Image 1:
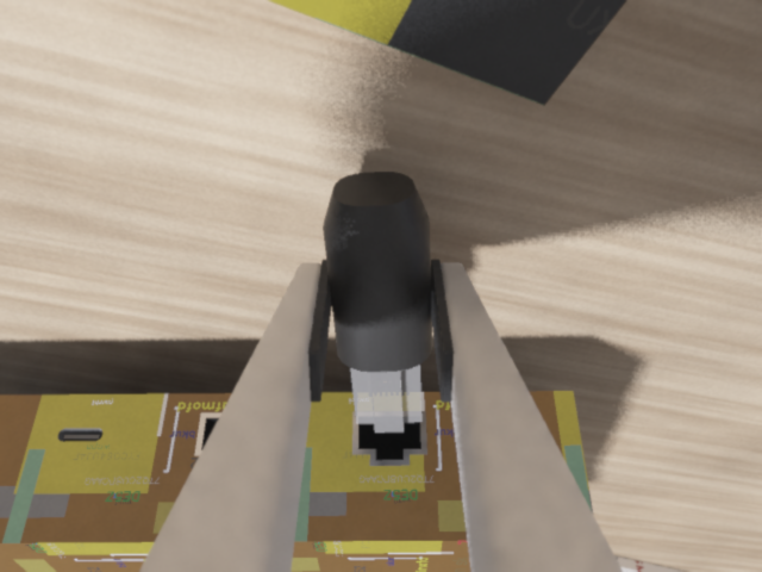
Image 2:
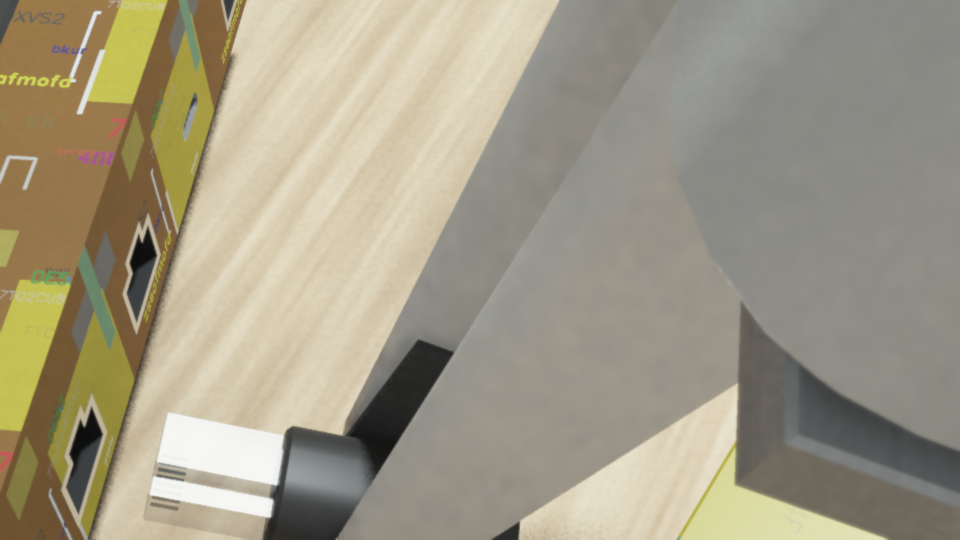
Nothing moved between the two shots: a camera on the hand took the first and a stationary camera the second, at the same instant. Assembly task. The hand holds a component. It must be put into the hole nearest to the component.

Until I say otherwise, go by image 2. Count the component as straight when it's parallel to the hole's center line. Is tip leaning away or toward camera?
toward

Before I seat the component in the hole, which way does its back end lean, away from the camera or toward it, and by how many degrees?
Away from the camera, by 16 degrees.

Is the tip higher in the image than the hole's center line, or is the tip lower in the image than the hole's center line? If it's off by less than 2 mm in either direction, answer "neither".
neither

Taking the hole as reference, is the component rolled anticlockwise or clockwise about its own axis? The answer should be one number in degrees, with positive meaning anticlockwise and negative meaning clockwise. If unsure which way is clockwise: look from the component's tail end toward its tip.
0

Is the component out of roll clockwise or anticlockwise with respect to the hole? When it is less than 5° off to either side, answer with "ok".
ok

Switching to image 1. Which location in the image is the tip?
x=389, y=410

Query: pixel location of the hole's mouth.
x=389, y=432

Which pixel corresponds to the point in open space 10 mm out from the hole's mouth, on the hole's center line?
x=389, y=407

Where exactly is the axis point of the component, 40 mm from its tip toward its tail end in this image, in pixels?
x=375, y=220

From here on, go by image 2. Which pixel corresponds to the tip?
x=154, y=465

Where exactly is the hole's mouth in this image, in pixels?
x=84, y=460

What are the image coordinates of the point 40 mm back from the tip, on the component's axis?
x=468, y=526

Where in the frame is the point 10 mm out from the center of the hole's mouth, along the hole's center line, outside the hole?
x=163, y=466

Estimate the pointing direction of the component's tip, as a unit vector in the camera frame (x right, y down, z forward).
[-0.96, -0.21, -0.17]

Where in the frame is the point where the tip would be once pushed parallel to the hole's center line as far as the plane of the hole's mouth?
x=84, y=460

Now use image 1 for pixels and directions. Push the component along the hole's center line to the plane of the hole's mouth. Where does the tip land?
x=389, y=432
